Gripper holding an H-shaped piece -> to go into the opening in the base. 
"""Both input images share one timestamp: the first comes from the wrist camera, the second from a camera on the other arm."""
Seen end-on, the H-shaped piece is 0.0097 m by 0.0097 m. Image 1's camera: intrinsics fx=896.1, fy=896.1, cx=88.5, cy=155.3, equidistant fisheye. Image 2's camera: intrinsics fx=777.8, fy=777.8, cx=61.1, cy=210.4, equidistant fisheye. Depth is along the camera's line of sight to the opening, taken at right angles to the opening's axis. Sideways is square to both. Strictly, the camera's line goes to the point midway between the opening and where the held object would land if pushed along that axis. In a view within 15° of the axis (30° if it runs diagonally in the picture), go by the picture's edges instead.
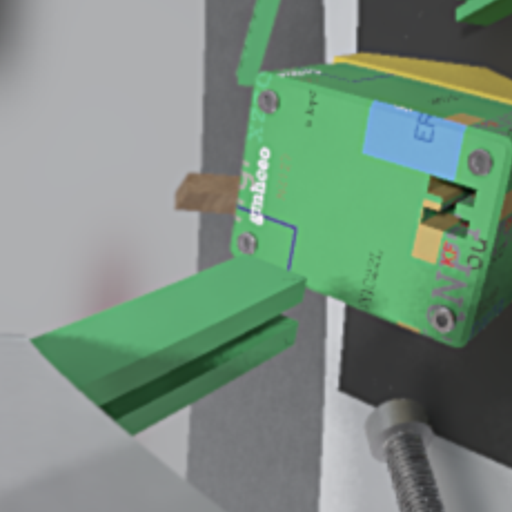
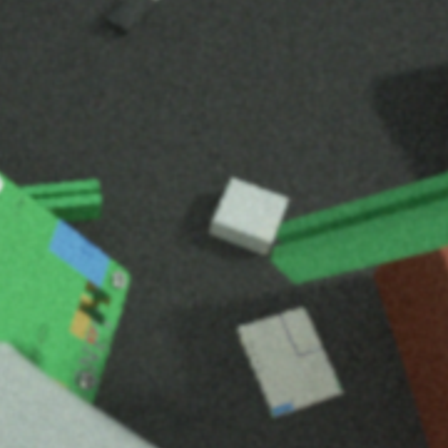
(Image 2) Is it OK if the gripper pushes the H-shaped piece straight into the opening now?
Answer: Yes. It's lined up and straight, so guide it straight in.
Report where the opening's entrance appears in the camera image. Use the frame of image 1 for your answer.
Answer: (448, 206)
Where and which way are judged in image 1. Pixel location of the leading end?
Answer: (270, 298)
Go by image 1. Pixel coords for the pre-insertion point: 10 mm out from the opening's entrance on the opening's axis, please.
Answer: (428, 217)
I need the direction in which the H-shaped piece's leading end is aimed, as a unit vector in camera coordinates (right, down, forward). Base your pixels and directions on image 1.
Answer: [0.70, -0.15, 0.70]
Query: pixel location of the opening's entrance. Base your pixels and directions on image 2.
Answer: (95, 303)
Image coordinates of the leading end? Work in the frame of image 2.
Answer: (286, 253)
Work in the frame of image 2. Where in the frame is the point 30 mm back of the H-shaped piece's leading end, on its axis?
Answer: (406, 221)
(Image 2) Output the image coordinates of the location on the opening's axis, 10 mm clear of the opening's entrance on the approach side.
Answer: (120, 296)
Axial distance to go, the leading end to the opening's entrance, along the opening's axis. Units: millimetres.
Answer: 62.8 mm
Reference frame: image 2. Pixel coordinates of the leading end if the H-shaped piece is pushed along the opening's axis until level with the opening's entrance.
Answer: (95, 303)
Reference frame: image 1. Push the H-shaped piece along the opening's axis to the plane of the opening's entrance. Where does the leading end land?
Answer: (448, 207)
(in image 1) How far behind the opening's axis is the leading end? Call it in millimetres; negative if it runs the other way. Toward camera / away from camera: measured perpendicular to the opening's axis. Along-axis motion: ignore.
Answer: 0.1
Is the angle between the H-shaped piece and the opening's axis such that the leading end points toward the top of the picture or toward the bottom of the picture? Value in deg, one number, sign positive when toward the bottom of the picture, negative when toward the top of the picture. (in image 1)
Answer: 0
